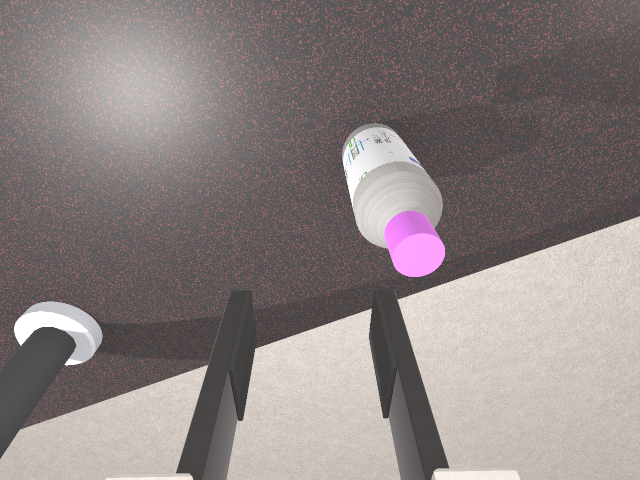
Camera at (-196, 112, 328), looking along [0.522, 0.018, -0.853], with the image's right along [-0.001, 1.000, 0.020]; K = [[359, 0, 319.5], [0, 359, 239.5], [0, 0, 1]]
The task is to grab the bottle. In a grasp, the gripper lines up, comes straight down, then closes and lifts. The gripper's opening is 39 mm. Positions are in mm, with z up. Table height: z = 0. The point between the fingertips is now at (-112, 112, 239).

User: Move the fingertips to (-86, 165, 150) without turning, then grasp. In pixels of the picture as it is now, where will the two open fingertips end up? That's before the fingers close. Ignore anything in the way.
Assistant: (370, 239) and (437, 239)

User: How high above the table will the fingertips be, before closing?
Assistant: 150 mm

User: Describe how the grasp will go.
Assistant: It's held firmly, and lifts cleanly.

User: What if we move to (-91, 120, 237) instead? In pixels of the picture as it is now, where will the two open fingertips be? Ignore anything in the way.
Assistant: (283, 353) and (389, 352)

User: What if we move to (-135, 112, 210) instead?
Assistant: (259, 214) and (364, 213)
